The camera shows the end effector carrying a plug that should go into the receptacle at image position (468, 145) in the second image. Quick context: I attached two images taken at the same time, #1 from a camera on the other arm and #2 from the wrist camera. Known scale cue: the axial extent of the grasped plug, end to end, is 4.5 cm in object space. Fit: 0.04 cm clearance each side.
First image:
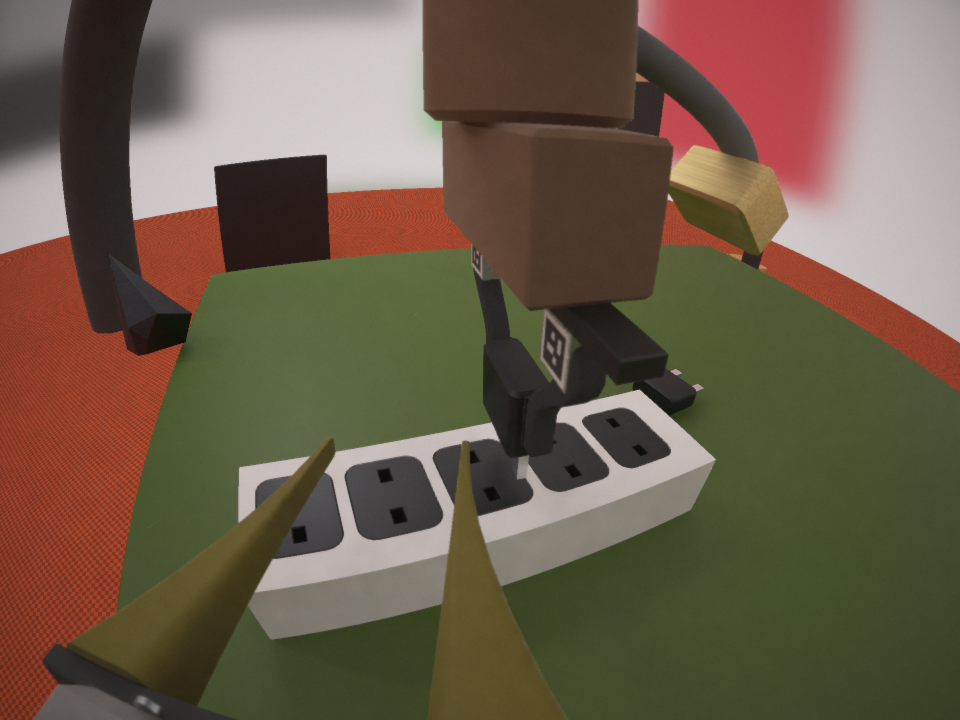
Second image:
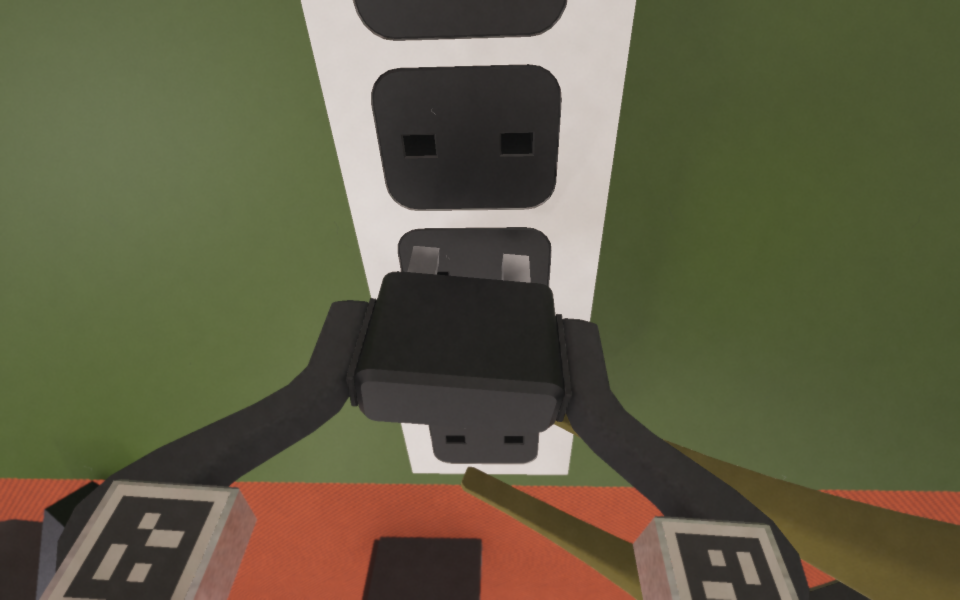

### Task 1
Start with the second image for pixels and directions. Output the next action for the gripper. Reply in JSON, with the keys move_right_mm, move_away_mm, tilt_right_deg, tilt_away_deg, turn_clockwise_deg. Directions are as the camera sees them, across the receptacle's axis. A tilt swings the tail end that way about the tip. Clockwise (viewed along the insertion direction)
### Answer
{"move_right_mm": -3.8, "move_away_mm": -25.0, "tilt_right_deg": -1, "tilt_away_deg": -4, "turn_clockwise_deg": -7}
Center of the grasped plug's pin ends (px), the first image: (510, 455)
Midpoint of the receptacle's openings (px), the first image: (560, 454)
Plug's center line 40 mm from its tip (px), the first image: (515, 373)
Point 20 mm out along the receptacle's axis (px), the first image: (568, 418)
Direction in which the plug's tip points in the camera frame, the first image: [0.00, 0.85, 0.53]
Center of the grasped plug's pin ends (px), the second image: (471, 256)
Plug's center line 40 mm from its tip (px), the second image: (460, 386)
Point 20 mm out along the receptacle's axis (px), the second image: (461, 184)
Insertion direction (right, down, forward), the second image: [0.03, -0.64, 0.77]
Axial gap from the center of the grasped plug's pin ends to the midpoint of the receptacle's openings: 6.9 mm
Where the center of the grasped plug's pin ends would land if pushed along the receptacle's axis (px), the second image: (472, 241)
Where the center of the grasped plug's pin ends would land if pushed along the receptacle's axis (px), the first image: (508, 467)
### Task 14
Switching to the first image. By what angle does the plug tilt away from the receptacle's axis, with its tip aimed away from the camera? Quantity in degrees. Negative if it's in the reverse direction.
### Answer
2
